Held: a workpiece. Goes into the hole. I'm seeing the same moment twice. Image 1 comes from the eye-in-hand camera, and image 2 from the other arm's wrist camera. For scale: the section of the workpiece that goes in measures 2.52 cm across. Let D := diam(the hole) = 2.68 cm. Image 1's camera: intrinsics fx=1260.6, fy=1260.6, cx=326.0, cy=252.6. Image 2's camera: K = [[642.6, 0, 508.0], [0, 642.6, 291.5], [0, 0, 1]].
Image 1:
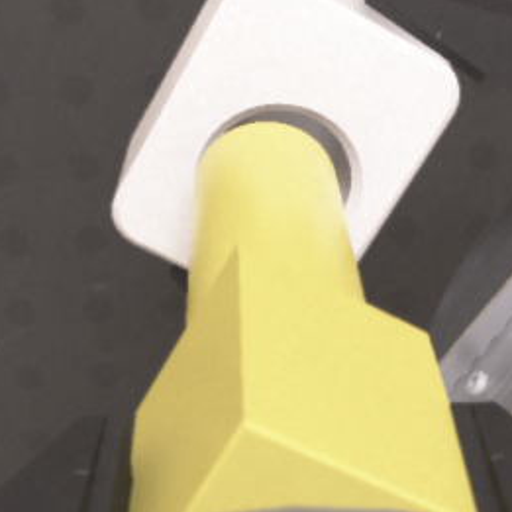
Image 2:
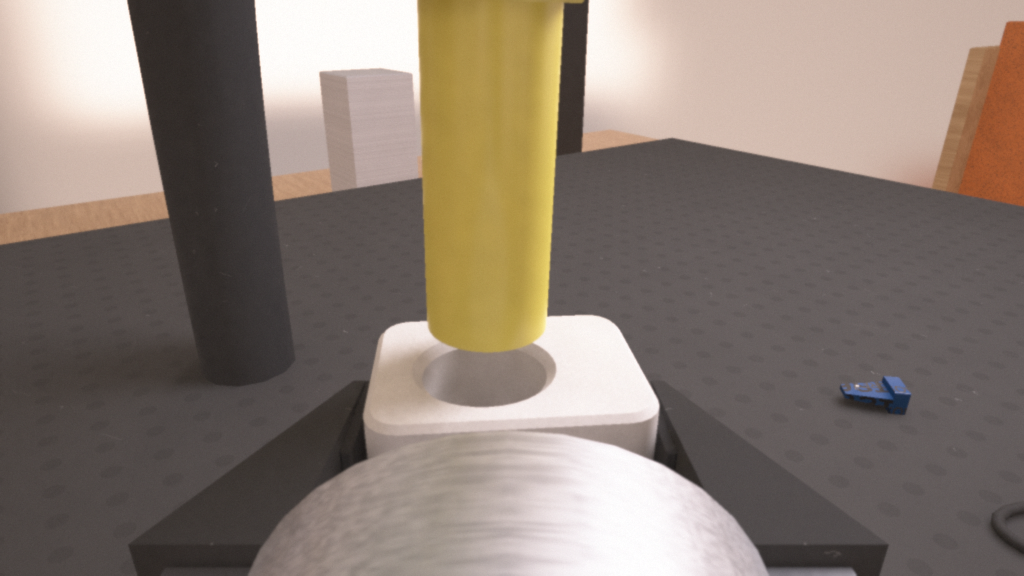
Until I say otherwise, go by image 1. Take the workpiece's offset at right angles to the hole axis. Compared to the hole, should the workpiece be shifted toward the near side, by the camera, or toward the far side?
Toward the far side, 2.4 mm.
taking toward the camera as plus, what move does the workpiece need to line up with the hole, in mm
-2.4 mm
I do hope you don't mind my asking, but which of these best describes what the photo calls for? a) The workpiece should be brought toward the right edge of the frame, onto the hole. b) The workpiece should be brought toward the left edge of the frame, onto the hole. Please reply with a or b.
a
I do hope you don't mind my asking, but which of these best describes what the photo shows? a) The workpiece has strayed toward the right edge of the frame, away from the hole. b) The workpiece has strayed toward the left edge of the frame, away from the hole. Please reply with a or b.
b
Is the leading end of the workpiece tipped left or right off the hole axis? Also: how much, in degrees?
2 deg left
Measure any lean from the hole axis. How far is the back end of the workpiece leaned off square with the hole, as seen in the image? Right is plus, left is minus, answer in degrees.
2°
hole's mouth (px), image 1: x=279, y=184
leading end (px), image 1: x=265, y=190
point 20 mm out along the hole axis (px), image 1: x=280, y=228
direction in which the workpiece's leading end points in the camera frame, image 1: [-0.08, -0.42, 0.90]
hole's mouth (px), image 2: x=484, y=366
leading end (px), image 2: x=486, y=322
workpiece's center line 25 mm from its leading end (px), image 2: x=488, y=209
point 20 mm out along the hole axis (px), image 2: x=483, y=280
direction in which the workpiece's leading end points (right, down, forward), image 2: [-0.02, 0.91, 0.42]
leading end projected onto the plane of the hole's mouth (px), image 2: x=487, y=359
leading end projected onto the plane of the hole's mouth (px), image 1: x=265, y=172
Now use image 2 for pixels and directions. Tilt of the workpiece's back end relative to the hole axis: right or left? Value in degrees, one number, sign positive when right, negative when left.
1
